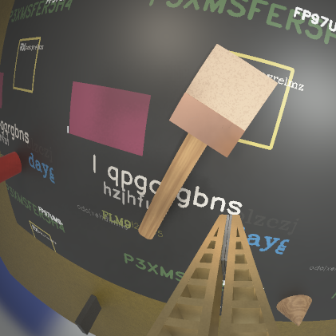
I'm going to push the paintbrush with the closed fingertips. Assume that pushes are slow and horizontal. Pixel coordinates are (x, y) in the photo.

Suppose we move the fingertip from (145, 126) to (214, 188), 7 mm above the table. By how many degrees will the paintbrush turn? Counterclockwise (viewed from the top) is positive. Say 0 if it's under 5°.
32
